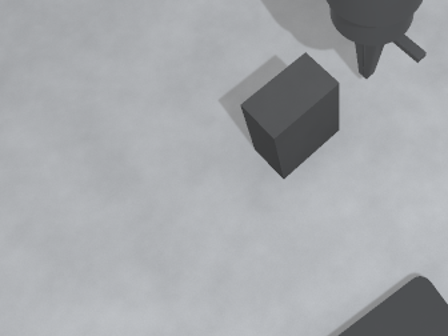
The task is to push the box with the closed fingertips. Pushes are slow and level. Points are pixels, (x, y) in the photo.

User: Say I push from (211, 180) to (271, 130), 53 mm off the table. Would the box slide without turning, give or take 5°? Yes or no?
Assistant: Yes
